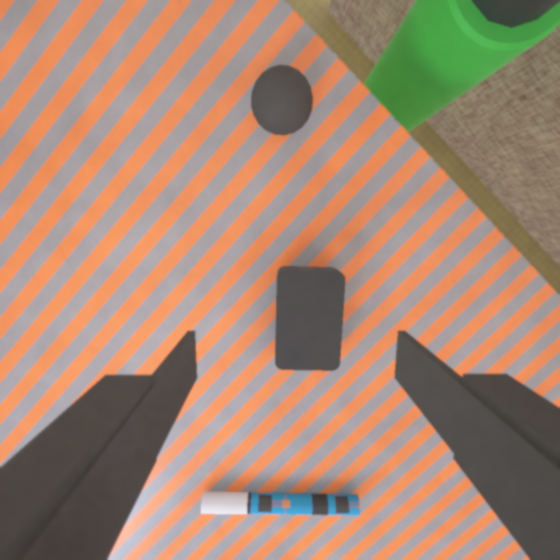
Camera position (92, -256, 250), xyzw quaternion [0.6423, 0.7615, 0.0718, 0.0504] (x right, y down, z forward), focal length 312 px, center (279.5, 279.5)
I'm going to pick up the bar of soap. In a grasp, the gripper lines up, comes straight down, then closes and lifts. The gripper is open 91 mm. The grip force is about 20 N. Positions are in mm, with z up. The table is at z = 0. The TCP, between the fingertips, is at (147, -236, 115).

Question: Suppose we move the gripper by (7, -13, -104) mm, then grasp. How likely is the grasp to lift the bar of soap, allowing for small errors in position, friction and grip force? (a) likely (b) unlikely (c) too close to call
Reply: b

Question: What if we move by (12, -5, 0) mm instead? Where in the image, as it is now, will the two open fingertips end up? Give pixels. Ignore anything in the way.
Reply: (183, 376) and (379, 376)

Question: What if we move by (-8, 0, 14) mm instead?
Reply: (191, 349) and (412, 349)

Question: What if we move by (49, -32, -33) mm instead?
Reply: (146, 400) and (302, 400)

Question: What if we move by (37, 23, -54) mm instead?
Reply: (244, 378) and (384, 377)
